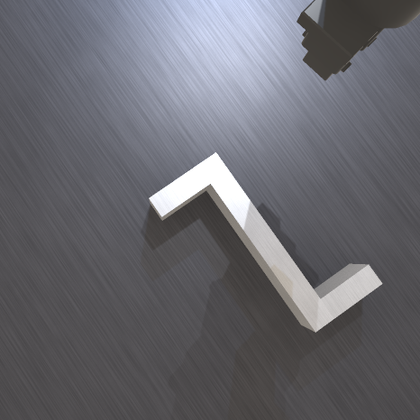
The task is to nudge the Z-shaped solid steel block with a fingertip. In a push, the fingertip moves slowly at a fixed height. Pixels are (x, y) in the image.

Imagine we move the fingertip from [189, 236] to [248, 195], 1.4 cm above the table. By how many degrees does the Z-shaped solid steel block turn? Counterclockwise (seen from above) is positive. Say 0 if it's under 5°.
-22
